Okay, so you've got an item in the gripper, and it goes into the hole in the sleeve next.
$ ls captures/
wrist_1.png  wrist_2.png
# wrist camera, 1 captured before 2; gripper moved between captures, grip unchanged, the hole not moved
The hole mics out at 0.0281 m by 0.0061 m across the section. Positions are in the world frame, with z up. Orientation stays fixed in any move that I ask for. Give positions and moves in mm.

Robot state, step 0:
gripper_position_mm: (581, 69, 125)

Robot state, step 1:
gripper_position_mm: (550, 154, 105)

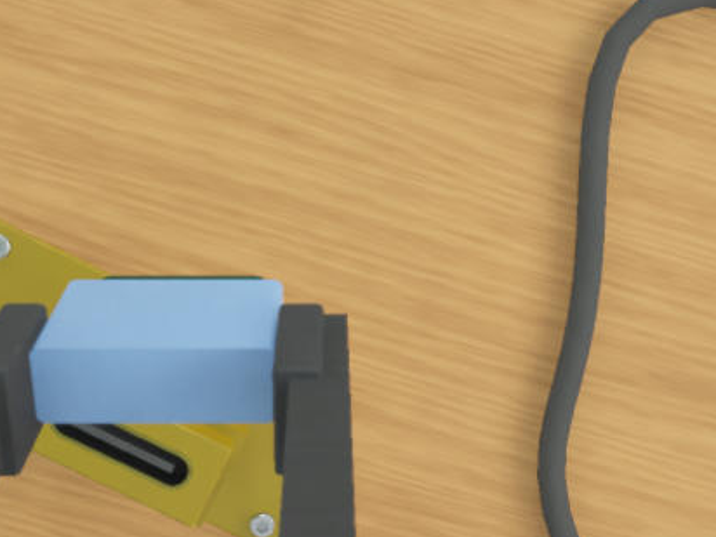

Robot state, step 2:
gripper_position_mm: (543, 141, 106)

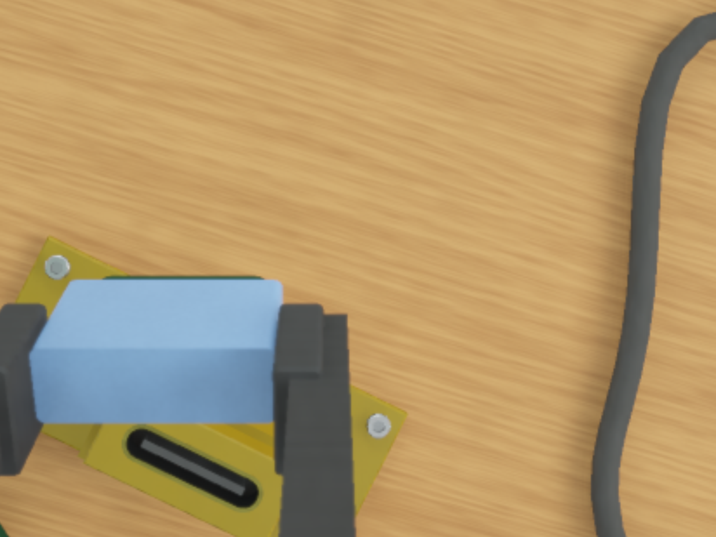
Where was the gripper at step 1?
(550, 154, 105)
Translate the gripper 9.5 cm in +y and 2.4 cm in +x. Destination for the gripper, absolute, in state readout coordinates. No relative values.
(567, 236, 106)
